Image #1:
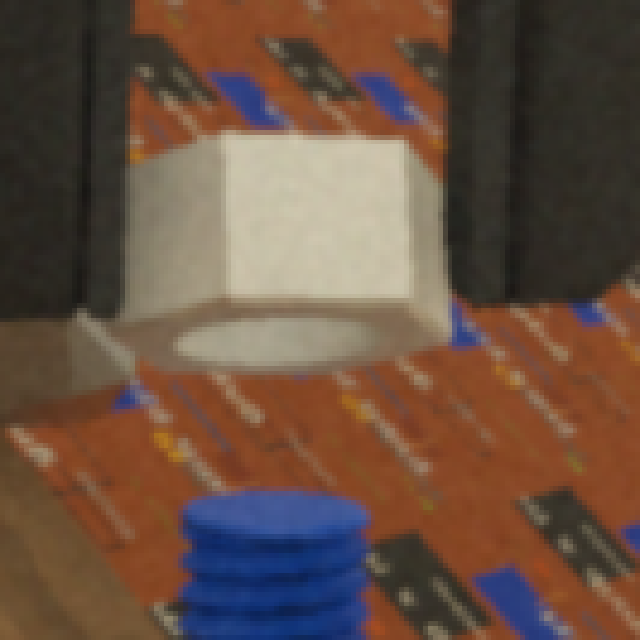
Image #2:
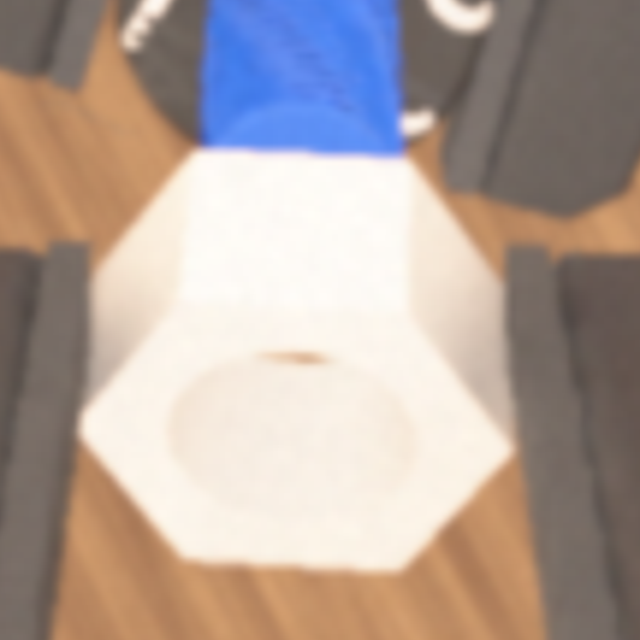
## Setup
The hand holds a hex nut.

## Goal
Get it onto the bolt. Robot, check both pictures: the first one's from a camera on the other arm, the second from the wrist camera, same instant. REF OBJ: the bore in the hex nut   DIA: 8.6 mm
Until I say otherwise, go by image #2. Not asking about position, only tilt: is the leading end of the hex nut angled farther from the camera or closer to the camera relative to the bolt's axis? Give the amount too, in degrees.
21° closer
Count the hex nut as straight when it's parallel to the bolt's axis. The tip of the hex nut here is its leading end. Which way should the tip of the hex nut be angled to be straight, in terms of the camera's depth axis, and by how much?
Away from the camera, 21°
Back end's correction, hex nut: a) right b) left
a
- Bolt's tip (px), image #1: (274, 508)
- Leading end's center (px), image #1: (280, 342)
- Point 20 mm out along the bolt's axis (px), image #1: (280, 18)
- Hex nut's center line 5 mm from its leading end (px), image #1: (275, 222)
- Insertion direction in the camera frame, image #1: [-0.01, 1.00, -0.04]
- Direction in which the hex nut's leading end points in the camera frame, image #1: [0.04, 0.92, -0.40]
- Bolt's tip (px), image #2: (302, 201)
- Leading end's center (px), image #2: (302, 280)
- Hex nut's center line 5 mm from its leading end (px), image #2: (294, 395)
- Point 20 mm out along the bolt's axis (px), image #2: (304, 491)
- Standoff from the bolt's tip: 6.8 mm
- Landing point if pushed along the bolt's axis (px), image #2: (301, 191)
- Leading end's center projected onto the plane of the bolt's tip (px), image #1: (278, 510)
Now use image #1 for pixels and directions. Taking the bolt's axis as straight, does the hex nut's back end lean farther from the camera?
Yes
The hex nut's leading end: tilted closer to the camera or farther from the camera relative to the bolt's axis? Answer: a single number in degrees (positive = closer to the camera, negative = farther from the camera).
21
